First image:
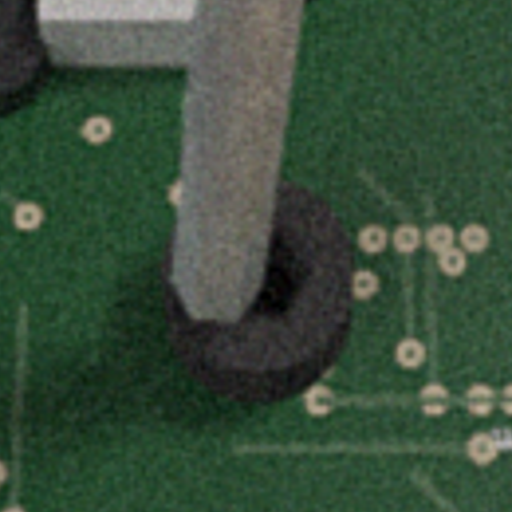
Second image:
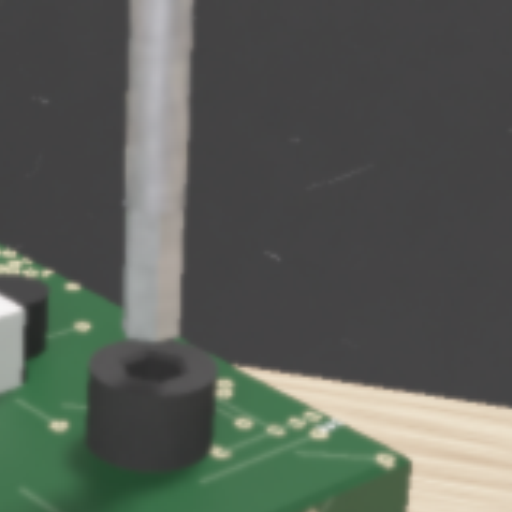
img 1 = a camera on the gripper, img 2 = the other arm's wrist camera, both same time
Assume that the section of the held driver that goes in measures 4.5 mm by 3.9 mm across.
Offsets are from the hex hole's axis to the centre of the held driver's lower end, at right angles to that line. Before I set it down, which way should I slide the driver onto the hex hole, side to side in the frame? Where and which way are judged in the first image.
Right
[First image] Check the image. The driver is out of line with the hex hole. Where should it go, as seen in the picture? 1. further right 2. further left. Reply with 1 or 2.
1
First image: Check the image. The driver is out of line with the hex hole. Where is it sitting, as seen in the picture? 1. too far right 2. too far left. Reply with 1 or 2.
2
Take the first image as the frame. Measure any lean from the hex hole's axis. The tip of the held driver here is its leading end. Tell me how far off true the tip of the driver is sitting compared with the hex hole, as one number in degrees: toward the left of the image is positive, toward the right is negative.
4°
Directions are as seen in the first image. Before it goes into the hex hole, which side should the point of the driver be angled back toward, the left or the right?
It should be angled back toward the right.
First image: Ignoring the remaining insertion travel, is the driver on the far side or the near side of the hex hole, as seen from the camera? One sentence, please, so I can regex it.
It is on the near side.
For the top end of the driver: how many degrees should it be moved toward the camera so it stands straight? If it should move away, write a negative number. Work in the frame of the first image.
+6°
